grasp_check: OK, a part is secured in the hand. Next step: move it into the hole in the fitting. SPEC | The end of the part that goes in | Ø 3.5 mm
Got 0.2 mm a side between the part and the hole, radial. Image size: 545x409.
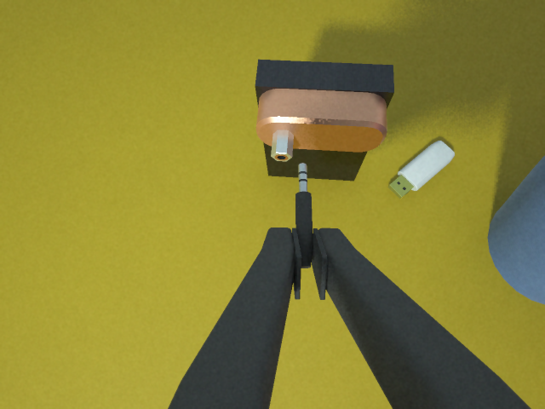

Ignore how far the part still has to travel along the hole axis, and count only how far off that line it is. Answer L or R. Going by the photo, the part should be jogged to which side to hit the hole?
L
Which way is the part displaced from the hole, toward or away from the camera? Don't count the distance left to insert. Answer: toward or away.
toward
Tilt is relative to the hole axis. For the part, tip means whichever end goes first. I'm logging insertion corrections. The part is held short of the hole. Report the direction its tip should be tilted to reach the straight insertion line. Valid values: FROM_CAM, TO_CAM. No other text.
TO_CAM
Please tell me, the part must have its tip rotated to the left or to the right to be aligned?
To the right.
